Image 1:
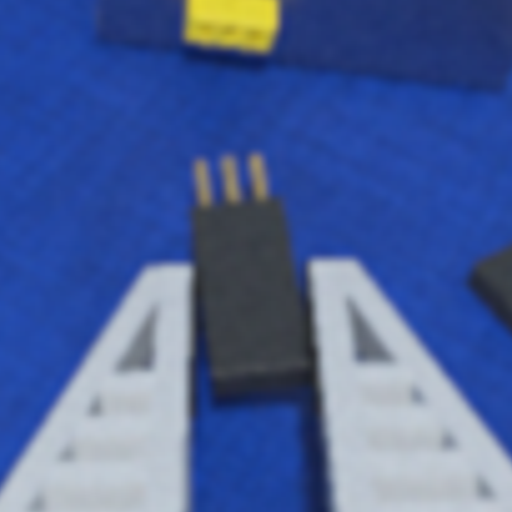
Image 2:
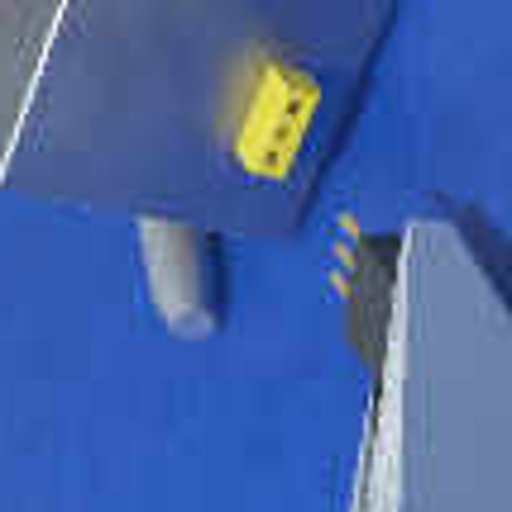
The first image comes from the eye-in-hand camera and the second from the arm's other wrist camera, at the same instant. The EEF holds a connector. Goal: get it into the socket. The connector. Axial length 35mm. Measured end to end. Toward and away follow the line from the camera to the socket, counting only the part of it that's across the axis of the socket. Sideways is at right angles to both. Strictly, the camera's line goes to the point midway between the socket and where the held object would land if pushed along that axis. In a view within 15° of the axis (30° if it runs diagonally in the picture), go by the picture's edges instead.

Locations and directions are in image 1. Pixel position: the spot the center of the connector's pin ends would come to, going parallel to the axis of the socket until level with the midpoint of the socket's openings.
(224, 27)

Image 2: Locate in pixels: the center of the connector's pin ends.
(341, 247)

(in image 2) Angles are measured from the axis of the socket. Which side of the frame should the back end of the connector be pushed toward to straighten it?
Left

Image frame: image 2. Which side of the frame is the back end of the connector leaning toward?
Right

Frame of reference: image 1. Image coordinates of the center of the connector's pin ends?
(227, 161)

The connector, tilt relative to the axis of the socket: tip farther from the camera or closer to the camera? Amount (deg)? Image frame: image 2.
5 degrees farther

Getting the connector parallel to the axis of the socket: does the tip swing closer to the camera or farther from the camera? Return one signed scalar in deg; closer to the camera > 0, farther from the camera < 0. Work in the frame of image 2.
5

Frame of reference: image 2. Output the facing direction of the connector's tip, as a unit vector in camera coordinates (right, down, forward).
[-0.30, -0.44, 0.84]

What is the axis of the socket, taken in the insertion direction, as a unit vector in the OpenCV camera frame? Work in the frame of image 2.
[-0.29, -0.54, 0.79]

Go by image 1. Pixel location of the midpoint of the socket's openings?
(230, 34)

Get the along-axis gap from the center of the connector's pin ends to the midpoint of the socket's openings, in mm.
25.0

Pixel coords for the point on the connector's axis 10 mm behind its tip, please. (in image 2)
(372, 287)

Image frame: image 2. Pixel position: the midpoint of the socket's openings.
(286, 134)

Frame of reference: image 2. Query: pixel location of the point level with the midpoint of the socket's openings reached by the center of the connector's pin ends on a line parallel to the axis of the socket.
(274, 139)

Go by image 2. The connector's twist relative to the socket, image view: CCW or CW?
CCW

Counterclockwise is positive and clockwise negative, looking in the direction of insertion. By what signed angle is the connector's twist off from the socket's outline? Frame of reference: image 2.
+13°

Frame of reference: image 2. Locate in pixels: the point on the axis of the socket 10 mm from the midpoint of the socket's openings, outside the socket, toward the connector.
(311, 175)

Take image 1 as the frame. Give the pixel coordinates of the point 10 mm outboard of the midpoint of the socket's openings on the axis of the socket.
(231, 85)

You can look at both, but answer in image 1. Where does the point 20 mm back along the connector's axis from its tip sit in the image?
(247, 282)
